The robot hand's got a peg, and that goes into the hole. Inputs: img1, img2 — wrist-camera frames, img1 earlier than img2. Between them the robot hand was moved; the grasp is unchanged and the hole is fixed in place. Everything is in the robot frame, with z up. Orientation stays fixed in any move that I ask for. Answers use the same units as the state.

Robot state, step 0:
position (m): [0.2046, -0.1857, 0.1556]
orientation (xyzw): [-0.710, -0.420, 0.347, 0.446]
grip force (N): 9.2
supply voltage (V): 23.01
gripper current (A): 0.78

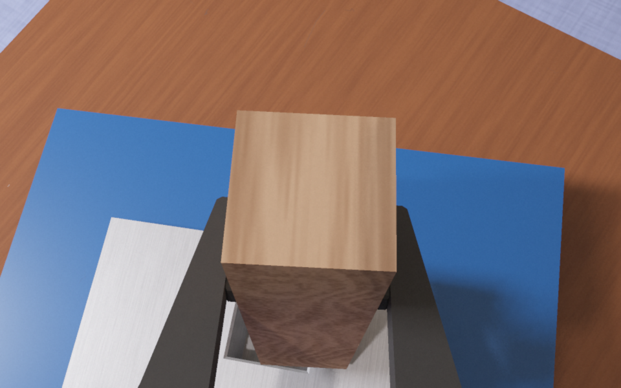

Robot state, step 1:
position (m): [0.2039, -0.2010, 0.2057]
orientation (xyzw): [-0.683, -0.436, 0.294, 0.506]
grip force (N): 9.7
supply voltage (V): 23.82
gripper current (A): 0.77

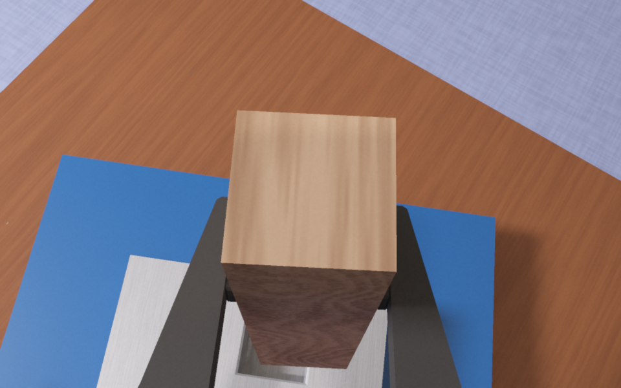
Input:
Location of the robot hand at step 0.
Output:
[0.2046, -0.1857, 0.1556]
